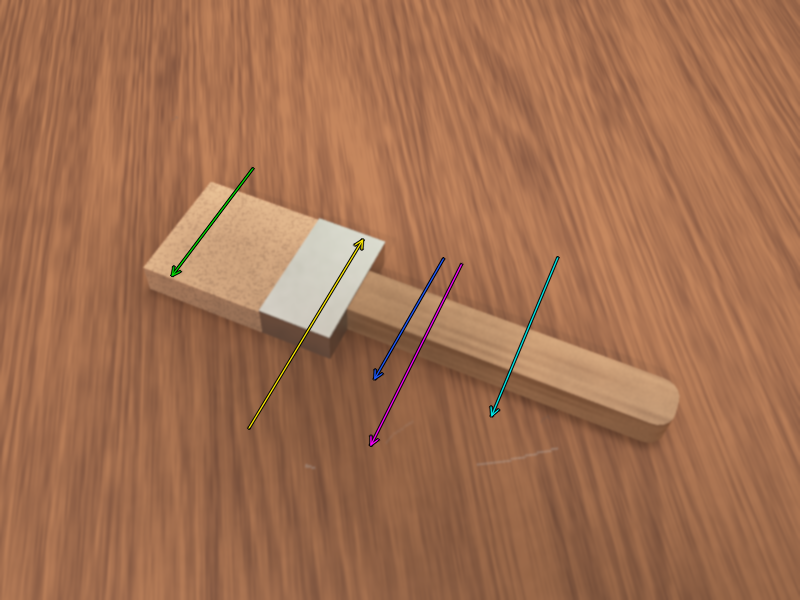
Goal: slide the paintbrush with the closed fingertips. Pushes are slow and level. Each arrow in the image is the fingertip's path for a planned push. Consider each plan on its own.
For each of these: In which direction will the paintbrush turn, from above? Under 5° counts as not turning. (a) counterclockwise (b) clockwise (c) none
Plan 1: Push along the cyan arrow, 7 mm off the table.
b
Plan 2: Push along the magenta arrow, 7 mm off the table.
b
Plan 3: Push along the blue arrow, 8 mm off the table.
b
